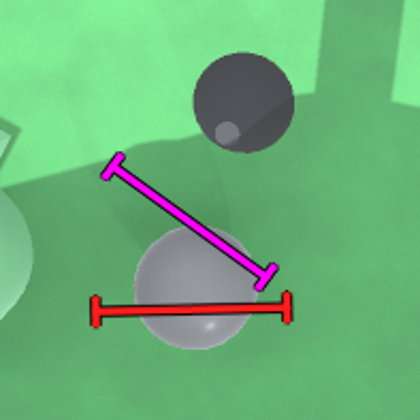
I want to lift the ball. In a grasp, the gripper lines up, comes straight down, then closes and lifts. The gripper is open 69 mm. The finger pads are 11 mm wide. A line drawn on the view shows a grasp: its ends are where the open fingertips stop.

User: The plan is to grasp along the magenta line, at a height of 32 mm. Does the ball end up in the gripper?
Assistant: No.
